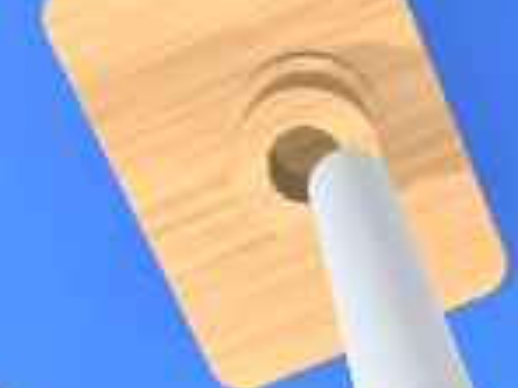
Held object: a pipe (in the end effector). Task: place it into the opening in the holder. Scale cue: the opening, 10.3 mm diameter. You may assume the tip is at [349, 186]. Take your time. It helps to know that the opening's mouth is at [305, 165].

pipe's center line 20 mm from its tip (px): [370, 254]
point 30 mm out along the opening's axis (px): [304, 213]
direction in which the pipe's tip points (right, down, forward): [-0.10, -0.49, 0.86]
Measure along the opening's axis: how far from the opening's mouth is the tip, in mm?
Unclear when looking along the axis: about 0 to 16 mm. A side view would help.
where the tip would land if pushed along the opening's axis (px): [346, 169]
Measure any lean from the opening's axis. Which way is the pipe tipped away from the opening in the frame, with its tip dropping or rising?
rising
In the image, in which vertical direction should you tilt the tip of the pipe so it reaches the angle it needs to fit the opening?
Down
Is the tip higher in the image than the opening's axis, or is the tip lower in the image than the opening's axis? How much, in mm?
lower, 1 mm
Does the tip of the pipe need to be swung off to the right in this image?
Yes.
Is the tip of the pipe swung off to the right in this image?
No.
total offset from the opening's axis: 5 mm
